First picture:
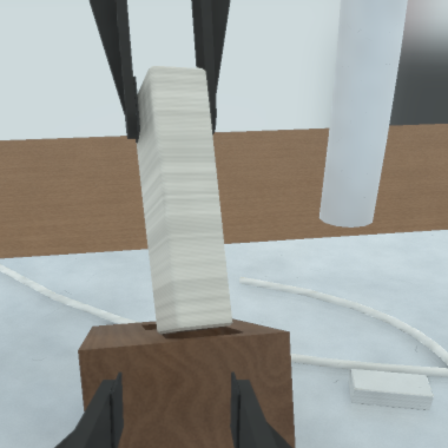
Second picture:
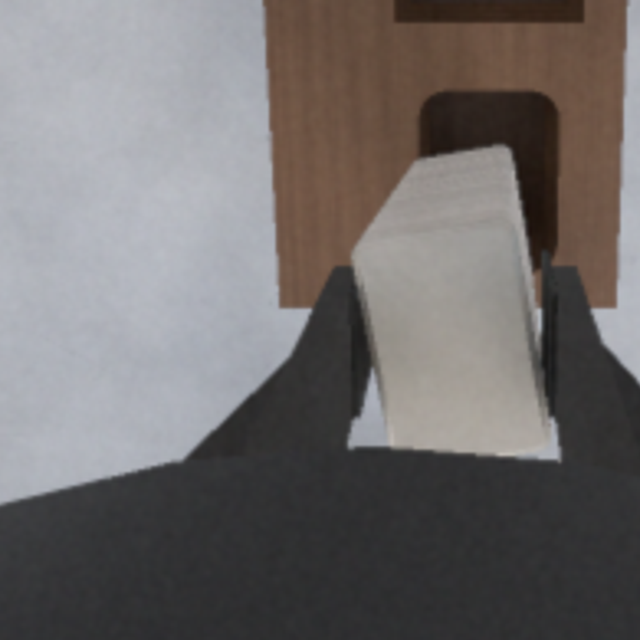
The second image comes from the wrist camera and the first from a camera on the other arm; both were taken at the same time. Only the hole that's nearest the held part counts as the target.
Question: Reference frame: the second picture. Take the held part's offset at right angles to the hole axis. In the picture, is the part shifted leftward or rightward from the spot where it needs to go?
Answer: It's shifted leftward.
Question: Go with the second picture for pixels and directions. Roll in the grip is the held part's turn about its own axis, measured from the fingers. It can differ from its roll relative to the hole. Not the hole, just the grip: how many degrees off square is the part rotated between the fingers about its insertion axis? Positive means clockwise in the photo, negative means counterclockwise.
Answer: -10°
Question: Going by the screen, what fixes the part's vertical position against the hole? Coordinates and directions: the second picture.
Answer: Bring it higher
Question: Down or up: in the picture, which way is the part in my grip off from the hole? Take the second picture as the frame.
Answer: down
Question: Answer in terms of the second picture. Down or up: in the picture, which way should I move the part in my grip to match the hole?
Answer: up
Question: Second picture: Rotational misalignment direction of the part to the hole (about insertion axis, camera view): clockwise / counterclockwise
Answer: counterclockwise
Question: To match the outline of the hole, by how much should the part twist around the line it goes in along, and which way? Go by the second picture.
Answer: Clockwise, 10°.
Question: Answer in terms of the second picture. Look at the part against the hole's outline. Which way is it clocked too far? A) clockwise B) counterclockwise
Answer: B
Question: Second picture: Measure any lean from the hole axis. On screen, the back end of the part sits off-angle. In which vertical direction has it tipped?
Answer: Up
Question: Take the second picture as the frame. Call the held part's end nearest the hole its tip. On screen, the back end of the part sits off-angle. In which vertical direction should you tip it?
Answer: Down
